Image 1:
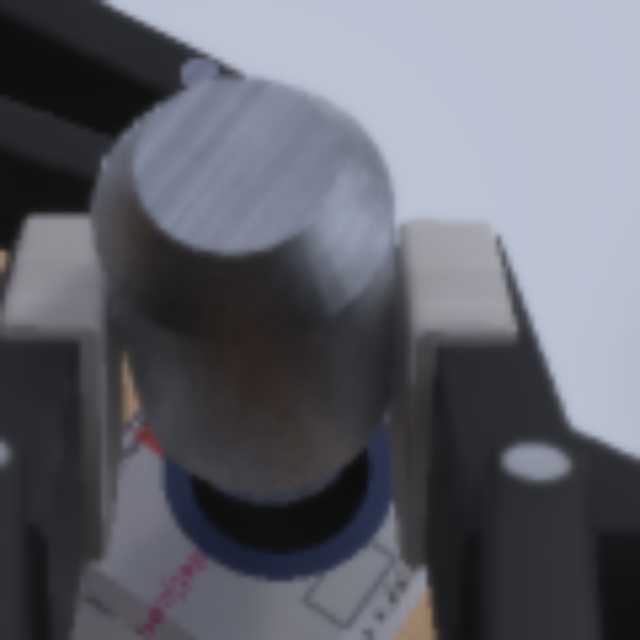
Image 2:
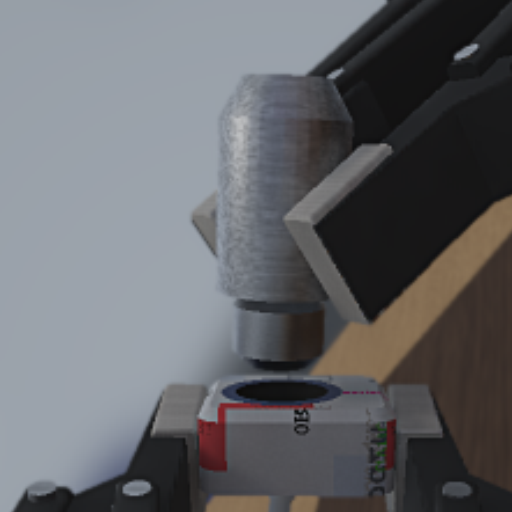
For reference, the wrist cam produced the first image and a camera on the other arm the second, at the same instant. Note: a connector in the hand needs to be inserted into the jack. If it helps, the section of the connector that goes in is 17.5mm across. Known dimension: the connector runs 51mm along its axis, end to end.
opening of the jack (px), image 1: (279, 468)
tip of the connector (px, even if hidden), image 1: (272, 430)
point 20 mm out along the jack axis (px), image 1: (282, 385)
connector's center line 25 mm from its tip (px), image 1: (257, 317)
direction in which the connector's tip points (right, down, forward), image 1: [0.07, 0.47, 0.88]
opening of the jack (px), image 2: (282, 391)
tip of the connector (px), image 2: (277, 363)
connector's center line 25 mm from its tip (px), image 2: (281, 231)
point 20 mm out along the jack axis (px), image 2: (281, 288)
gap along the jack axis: 5.9 mm
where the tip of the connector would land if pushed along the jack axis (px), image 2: (277, 393)
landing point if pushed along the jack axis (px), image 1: (272, 453)
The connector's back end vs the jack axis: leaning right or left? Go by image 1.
left
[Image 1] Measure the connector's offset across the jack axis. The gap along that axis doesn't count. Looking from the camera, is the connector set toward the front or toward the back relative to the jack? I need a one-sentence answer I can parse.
It is set toward the back.
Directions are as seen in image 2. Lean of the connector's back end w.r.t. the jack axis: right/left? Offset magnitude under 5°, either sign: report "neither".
neither
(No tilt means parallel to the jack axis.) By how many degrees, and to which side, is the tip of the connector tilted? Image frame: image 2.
2.2° to the left
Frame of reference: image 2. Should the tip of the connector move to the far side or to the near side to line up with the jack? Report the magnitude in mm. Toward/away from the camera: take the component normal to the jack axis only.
1.5 mm to the far side
